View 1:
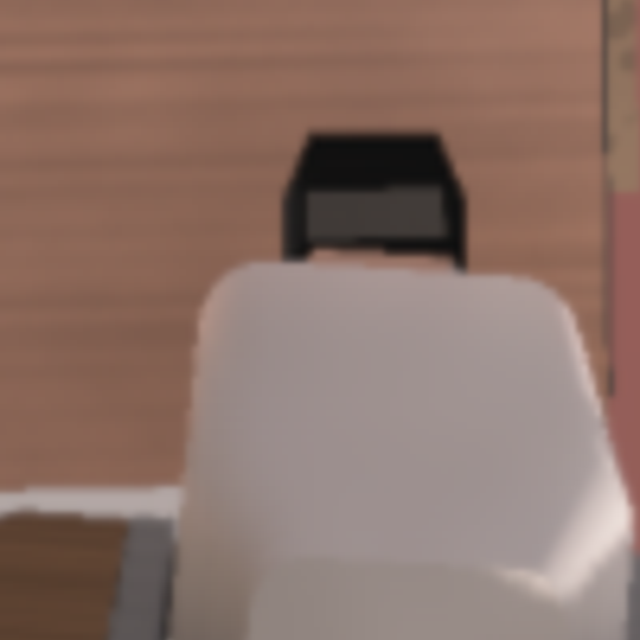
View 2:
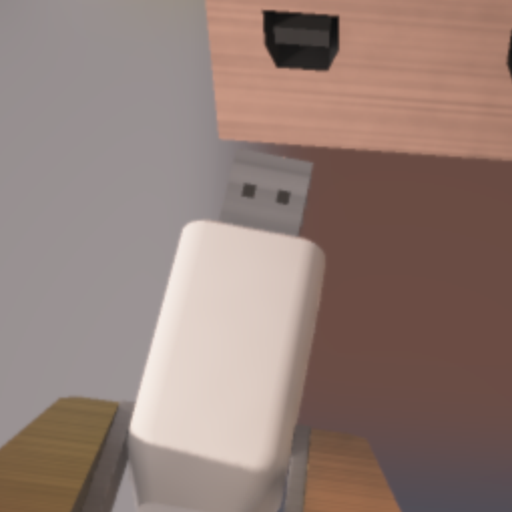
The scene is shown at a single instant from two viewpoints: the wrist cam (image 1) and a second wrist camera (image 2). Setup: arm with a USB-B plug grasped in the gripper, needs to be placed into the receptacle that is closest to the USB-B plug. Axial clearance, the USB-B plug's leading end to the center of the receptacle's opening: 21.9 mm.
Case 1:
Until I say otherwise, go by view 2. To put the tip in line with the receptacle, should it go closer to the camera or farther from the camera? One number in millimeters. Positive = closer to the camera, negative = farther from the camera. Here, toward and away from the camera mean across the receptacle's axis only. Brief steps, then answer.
View 2: tip at [273, 178], receptacle at [301, 41]
View 1: tip at [374, 342], receptacle at [374, 218]
Let g be the gap along the axis, d the offset away from view 2's camera, and s the offset to the right in view 2
s ≈ -1.0 mm
In view 2 it looks 14.0 mm out along the axis: 0.64 g + 0.77 d = 14.0
In view 1 it looks 4.8 mm out along the axis: 0.22 g - 0.97 d + 0.07 s = 4.8
Solving: g = 21.9 mm, d = 0.0 mm
=> 0.0
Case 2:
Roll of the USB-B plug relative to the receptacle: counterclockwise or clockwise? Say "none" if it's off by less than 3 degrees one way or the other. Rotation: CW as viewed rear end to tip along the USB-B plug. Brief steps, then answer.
Across its tip, its midline runs from [236, 171] to [310, 185]
Matched to the receptacle, that would run from [236, 174] to [310, 183]
So it's rolled about 6° clockwise
=> Clockwise
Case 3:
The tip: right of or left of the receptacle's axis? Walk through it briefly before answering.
Tip at [273, 178], receptacle at [301, 41]
Gap along the axis ≈ 21.9 mm
Pushed straight in, it lands at [293, 39]
Its miss has a component of 8.6 px left
Scale that way ≈ 8.73 px/mm
Offset = 8.6 / 8.73 = 1.0 mm
=> Left
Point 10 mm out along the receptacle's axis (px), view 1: [364, 268]
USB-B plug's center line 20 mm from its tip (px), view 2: [239, 326]
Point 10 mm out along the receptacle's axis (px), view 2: [293, 102]
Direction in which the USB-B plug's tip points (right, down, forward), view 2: [0.12, -0.86, 0.49]
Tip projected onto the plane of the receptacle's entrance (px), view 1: [394, 222]
